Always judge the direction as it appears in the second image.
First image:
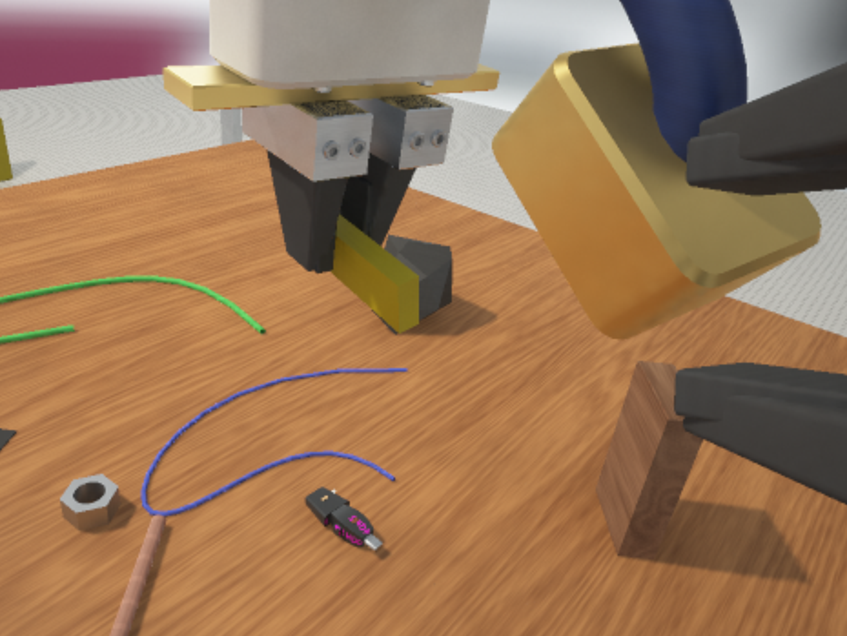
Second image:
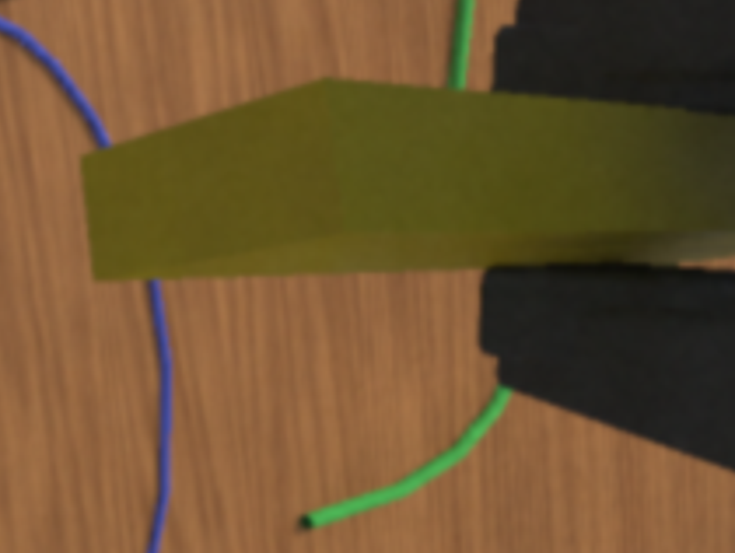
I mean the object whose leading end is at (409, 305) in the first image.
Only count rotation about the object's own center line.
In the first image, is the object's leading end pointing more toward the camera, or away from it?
toward

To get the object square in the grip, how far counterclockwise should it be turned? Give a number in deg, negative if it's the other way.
-12
